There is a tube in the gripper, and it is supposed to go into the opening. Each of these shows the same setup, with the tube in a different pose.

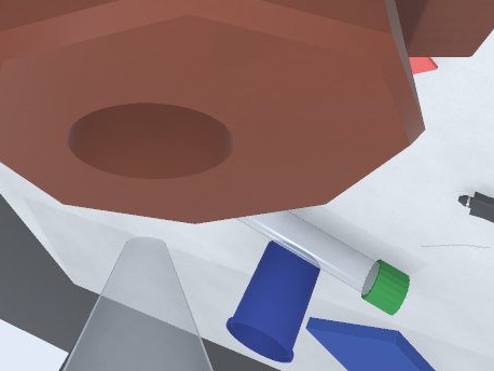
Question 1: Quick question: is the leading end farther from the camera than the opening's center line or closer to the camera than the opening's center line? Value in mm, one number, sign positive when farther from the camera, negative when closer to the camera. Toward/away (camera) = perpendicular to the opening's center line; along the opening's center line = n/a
0
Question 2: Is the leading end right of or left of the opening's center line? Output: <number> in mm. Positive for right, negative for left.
0
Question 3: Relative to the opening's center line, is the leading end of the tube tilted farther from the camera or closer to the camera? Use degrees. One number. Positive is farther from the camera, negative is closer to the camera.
0

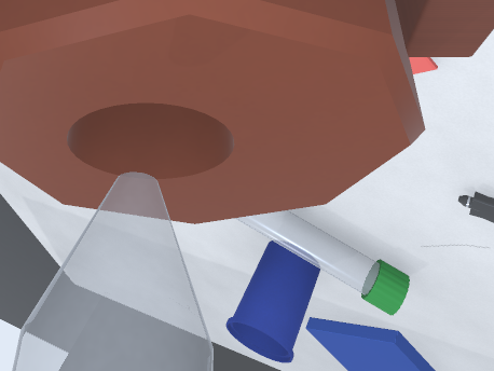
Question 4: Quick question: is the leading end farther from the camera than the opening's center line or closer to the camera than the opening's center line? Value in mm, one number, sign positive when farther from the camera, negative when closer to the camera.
-6
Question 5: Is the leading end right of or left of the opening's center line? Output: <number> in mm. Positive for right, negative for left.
-1
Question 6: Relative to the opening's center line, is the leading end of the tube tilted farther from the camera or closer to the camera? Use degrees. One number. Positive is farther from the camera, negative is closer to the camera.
3

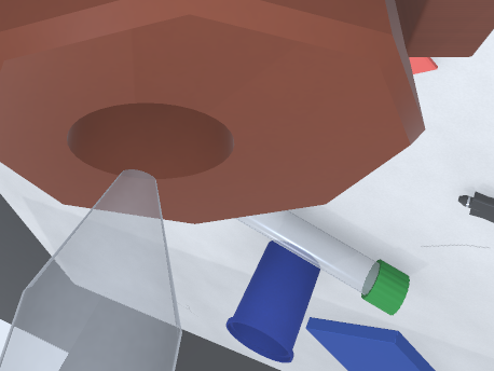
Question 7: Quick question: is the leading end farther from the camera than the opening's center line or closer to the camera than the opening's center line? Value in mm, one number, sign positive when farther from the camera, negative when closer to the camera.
2
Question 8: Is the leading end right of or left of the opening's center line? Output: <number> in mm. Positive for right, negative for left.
-1

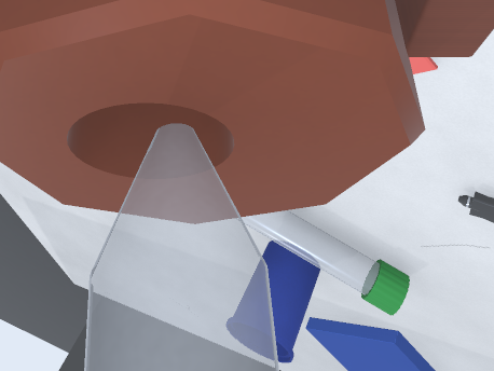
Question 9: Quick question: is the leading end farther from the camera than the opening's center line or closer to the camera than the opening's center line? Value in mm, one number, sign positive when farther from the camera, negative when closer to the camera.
-5
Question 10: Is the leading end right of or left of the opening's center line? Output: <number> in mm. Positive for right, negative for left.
2
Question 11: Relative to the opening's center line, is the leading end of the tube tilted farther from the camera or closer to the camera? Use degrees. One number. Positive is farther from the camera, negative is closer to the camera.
2
